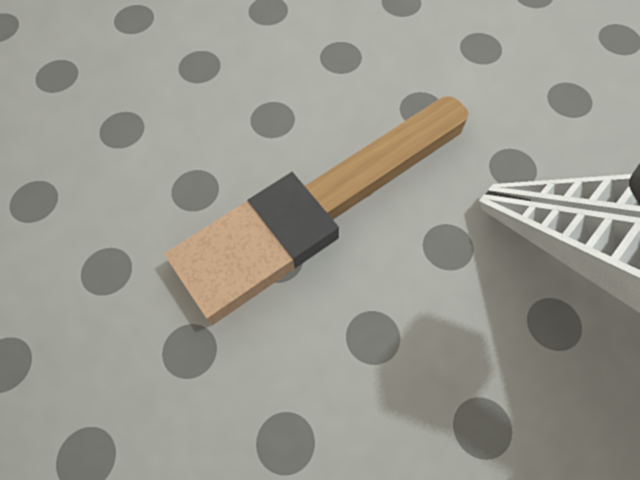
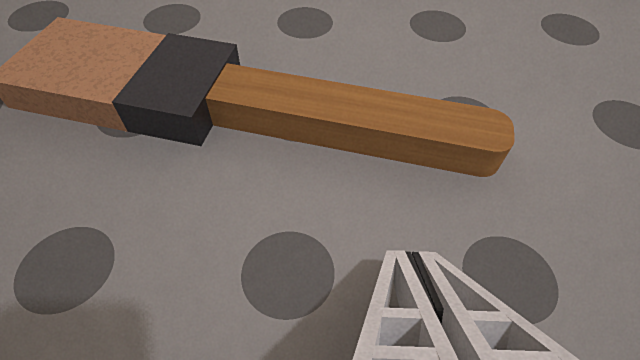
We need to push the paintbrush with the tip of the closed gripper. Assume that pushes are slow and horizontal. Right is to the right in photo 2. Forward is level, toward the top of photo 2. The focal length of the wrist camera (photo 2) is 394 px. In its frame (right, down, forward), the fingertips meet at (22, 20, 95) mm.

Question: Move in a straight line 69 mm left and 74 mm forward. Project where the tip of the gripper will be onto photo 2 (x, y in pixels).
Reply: (185, 65)

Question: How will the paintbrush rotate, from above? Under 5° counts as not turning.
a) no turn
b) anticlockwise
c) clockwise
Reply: a

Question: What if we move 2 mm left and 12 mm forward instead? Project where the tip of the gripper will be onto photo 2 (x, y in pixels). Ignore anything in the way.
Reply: (395, 219)

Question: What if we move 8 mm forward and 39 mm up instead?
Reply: (448, 125)

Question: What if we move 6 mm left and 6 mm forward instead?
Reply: (383, 241)
